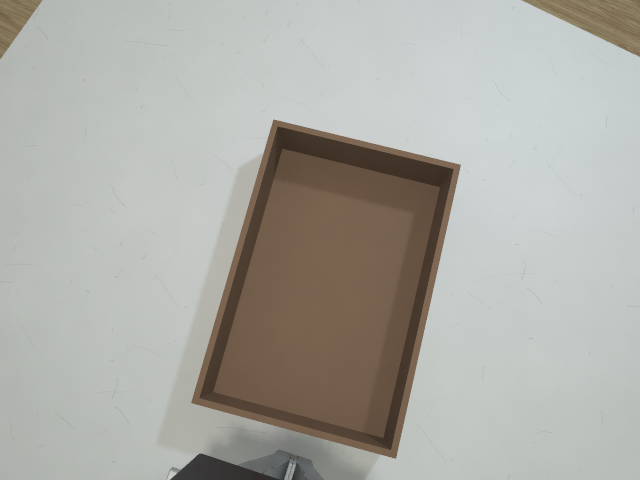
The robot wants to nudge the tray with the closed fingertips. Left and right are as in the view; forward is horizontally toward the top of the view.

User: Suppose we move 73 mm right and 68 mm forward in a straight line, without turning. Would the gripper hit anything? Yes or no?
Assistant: Yes
